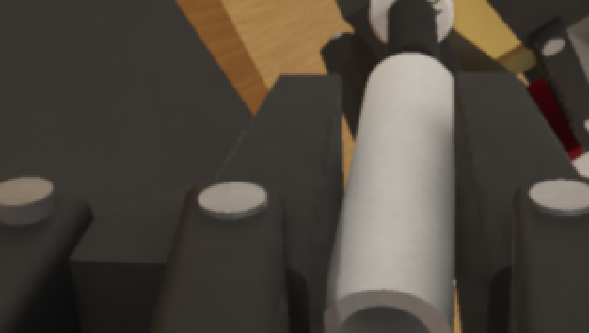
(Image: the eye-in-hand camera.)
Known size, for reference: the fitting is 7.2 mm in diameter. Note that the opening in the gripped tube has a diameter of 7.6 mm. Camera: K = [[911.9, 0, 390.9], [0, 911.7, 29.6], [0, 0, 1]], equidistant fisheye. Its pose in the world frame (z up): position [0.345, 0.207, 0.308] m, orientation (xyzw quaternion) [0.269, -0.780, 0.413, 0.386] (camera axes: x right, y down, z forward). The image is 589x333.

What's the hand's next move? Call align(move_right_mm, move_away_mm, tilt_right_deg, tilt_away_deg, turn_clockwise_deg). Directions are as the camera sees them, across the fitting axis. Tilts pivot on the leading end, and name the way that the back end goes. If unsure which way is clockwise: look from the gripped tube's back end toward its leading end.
align(0.4, 1.2, 3, 5, 0)
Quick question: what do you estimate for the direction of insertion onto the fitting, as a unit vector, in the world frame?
[0.00, -0.99, -0.12]
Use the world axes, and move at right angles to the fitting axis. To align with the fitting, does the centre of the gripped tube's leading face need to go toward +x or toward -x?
-x
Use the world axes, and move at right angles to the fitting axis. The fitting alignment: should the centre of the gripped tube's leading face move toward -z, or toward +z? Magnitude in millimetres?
-z, 0.3 mm
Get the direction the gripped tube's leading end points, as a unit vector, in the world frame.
[-0.11, -0.99, -0.11]
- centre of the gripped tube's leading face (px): (411, 93)
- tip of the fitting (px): (413, 62)
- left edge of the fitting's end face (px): (391, 63)
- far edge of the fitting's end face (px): (413, 81)
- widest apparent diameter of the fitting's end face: 43 px
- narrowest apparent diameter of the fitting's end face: 37 px
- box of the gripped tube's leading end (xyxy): [366, 52, 456, 132]
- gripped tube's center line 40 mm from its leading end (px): (388, 304)
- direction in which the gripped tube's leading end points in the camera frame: [0.07, -0.38, 0.92]
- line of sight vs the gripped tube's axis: 26.2°
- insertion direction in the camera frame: [0.00, -0.46, 0.89]
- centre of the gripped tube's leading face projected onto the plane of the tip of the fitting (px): (410, 55)
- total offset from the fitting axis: 1.2 mm
